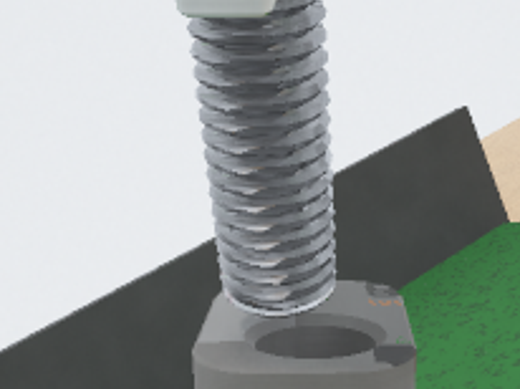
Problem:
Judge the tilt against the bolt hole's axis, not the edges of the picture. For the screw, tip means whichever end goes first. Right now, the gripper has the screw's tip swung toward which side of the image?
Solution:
Right
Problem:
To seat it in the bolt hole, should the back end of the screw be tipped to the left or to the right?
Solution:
right
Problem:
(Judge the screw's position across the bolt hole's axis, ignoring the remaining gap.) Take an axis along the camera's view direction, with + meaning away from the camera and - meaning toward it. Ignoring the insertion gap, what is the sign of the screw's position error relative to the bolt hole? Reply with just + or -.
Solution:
+
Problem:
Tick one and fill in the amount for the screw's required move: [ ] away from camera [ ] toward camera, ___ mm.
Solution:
Toward camera, 4.4 mm
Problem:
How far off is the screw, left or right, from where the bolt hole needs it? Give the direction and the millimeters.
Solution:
4.7 mm left
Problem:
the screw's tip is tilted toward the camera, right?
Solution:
no
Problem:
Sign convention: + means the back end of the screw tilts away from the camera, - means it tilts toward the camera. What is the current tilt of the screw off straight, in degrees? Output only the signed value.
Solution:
-19
